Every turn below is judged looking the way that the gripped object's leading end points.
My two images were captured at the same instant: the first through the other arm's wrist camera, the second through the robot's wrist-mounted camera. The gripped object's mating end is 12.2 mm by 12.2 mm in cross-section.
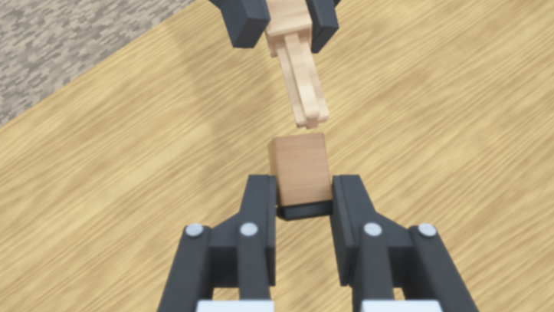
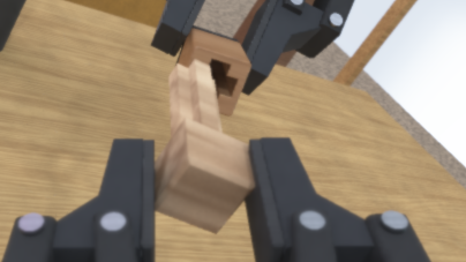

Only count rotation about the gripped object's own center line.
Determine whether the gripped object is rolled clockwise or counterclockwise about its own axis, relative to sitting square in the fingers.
clockwise
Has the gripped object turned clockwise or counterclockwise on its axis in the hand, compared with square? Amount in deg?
clockwise, 28°
